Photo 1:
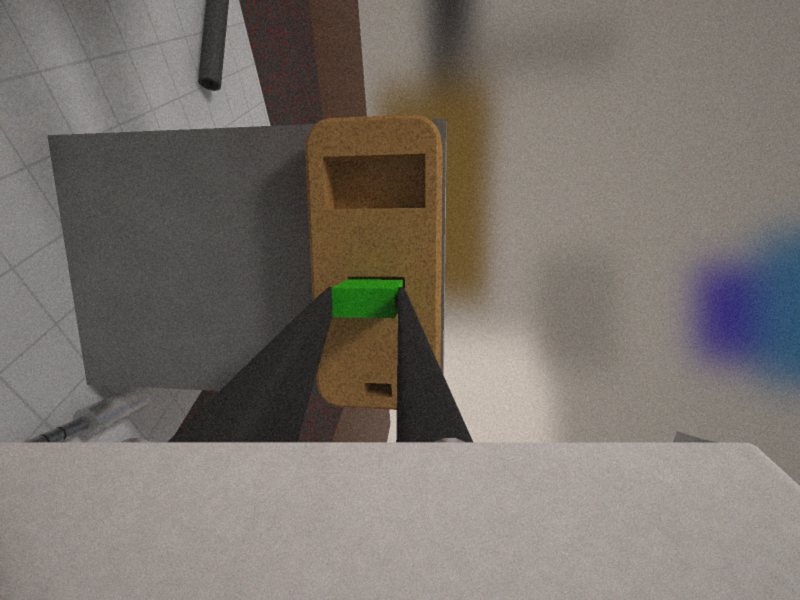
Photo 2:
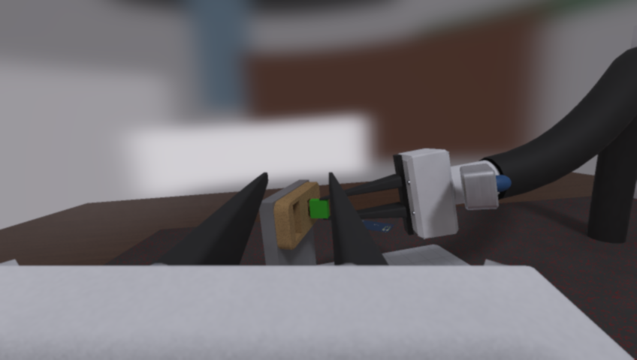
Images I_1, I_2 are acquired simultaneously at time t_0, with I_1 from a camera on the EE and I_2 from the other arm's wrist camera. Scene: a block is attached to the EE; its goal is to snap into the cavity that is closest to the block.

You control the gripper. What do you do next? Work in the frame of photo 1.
It's lined up and straight, so slide it straight in.
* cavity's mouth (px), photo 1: [376, 290]
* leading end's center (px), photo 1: [375, 292]
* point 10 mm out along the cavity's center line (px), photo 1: [370, 295]
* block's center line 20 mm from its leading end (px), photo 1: [363, 302]
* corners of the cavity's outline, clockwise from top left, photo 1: [347, 276], [404, 276], [404, 305], [348, 304]
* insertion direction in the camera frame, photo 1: [0.13, -0.18, 0.97]
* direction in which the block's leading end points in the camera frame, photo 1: [0.13, -0.18, 0.97]
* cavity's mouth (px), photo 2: [309, 208]
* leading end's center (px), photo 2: [311, 208]
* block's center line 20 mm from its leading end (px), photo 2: [327, 208]
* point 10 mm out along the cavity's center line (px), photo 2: [317, 208]
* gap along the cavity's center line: 2 mm
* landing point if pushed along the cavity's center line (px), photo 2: [309, 208]
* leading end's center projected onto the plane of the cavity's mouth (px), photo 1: [376, 291]
